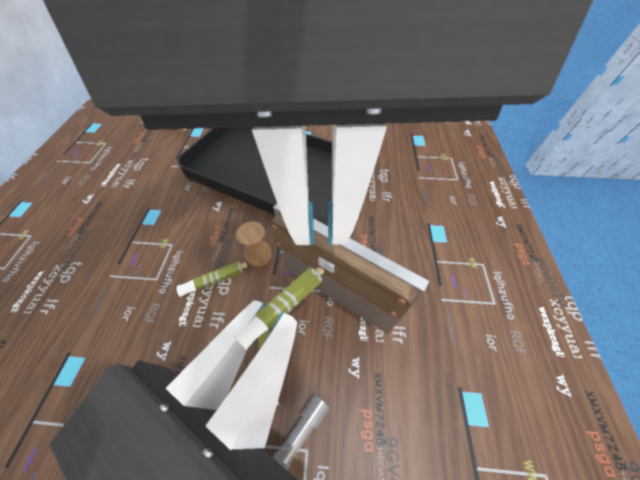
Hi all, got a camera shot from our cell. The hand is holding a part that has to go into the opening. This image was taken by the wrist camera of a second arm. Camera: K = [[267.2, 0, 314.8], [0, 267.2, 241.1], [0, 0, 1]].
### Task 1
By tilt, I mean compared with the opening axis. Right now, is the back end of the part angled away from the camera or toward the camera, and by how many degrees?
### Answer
Toward the camera, 4 degrees

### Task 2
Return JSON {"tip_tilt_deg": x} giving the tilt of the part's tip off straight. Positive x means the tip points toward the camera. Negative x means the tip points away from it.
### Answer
{"tip_tilt_deg": -4}

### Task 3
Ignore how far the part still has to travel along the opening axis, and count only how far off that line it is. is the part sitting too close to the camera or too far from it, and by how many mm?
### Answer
too close to the camera, 3.3 mm

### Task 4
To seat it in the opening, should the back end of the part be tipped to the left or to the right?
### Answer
right

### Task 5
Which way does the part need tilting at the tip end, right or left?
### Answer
Left
